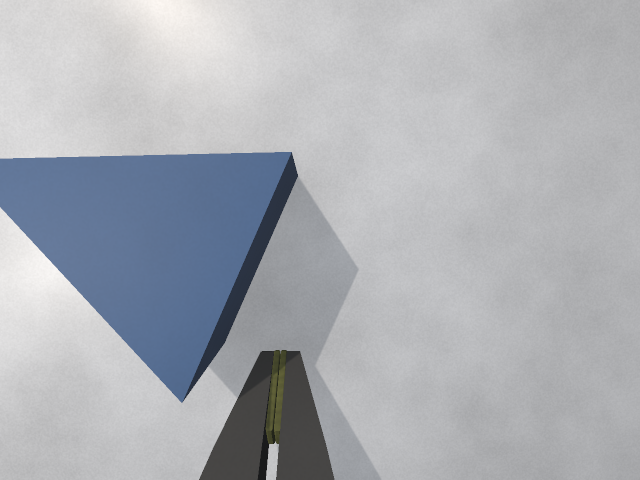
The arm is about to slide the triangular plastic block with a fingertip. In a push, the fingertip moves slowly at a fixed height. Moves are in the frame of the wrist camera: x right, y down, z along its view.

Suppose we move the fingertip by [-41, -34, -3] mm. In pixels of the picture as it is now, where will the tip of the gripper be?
[160, 263]

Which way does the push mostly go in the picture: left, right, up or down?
left

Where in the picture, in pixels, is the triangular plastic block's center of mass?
[179, 237]

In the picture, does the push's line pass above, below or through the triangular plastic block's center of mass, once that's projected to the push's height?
Below it

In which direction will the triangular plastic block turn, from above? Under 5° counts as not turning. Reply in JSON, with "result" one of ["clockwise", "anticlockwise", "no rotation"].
{"result": "clockwise"}
